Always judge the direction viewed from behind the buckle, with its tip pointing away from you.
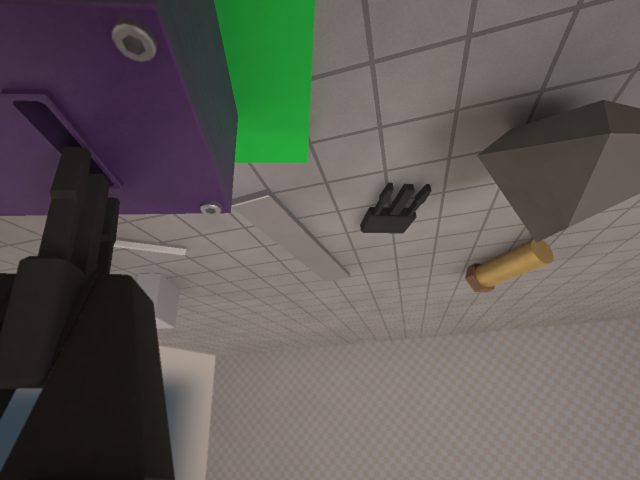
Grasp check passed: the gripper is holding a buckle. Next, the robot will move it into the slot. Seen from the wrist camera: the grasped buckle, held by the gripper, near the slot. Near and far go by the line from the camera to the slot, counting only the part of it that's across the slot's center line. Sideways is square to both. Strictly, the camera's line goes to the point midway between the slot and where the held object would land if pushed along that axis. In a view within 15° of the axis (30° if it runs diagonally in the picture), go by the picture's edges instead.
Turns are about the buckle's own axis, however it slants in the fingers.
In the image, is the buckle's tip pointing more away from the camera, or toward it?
away
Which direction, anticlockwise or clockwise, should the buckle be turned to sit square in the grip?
anticlockwise
